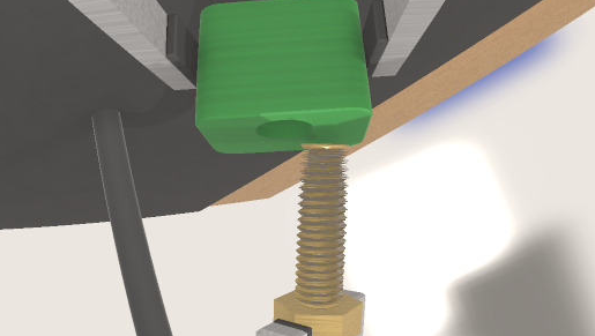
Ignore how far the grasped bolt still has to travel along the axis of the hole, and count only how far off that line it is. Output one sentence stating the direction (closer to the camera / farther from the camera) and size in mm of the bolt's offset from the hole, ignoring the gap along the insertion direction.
The bolt is 4 mm farther from the camera.
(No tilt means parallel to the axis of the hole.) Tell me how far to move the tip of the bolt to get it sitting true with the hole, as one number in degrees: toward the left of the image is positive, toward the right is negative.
6°
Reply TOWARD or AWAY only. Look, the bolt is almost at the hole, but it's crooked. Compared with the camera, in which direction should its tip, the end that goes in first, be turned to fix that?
AWAY
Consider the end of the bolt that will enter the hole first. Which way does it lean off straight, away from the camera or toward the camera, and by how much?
Toward the camera, 16°
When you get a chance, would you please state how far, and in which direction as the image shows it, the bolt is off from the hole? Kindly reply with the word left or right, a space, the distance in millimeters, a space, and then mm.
right 9 mm
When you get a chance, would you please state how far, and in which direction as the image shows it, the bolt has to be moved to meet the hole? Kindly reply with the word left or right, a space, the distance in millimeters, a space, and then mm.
left 9 mm
